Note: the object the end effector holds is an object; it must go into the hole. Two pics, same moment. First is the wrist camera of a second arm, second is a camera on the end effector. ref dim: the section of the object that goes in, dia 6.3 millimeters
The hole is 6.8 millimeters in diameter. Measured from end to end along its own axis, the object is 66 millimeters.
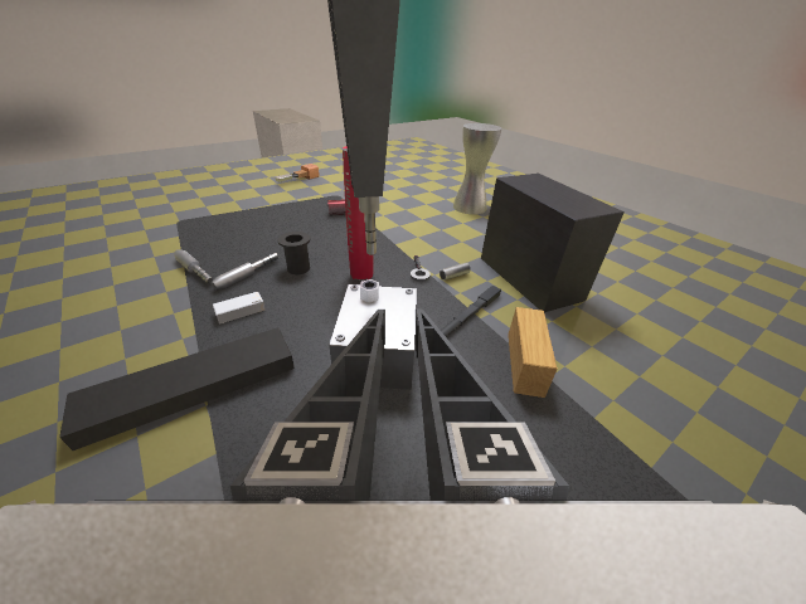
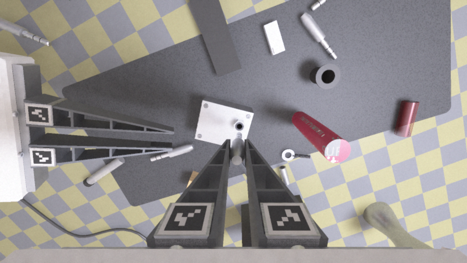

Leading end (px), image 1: (371, 253)
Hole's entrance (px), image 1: (369, 284)
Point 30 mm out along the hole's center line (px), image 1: (368, 245)
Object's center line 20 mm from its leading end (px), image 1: (370, 224)
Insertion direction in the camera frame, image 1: [-0.03, 0.80, 0.60]
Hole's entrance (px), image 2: (239, 126)
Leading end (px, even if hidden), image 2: (239, 134)
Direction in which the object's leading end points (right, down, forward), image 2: [0.03, -0.28, 0.96]
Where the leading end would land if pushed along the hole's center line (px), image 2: (238, 127)
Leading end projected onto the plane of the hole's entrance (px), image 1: (372, 285)
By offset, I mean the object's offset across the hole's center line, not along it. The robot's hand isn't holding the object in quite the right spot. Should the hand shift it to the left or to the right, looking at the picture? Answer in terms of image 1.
It should shift it to the left.
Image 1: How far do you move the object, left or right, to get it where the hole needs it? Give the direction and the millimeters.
1.8 mm left
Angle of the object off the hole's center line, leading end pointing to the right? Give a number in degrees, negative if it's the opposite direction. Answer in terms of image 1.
2
